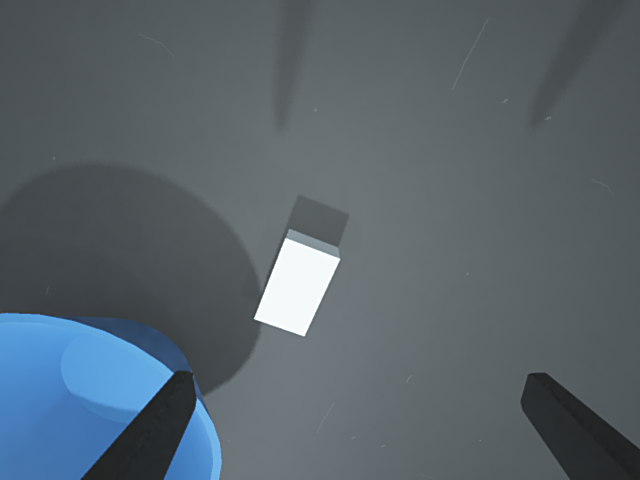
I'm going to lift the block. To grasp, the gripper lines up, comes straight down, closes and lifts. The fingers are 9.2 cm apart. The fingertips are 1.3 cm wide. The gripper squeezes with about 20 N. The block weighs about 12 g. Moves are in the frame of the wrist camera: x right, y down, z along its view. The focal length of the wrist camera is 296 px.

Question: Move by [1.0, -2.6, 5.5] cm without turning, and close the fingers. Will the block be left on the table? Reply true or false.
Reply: false

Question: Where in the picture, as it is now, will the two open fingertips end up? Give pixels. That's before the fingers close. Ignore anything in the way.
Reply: [265, 273] and [463, 274]

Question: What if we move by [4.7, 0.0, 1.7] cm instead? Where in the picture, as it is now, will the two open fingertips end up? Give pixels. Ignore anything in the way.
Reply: [353, 361] and [628, 363]
